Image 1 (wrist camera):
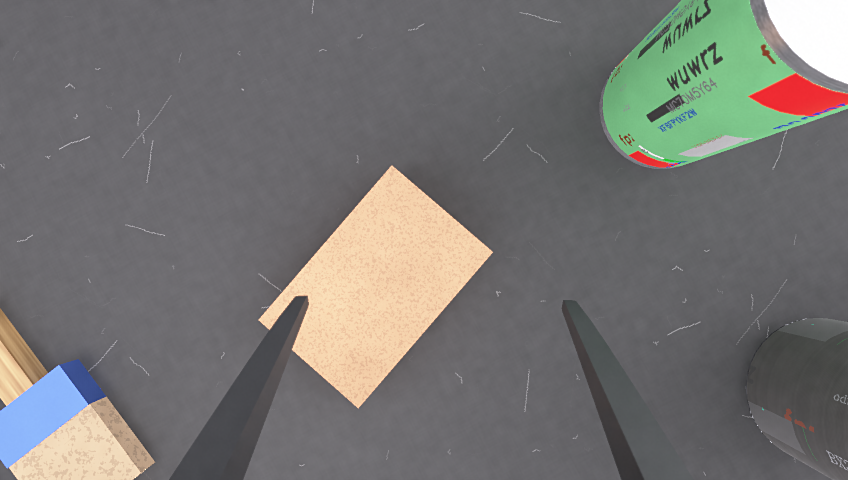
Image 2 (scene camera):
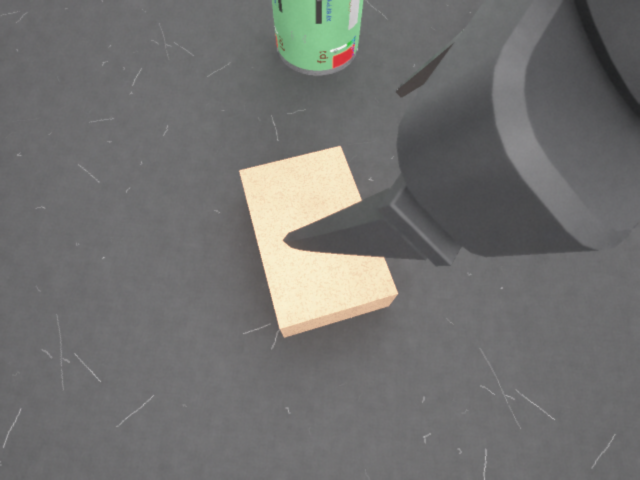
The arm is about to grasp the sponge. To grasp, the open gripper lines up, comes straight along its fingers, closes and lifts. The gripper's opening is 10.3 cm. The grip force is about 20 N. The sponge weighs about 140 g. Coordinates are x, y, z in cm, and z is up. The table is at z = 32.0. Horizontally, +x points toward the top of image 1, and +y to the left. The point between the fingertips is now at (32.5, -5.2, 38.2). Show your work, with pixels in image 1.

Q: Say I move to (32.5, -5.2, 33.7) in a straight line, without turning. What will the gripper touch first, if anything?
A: Path of the gripper's tip: (434, 301) to (434, 291)
Height above the table: 6.2 cm to 1.7 cm
After 3.4 cm, a finger hits the sponge at (321, 295).
Answer: The sponge
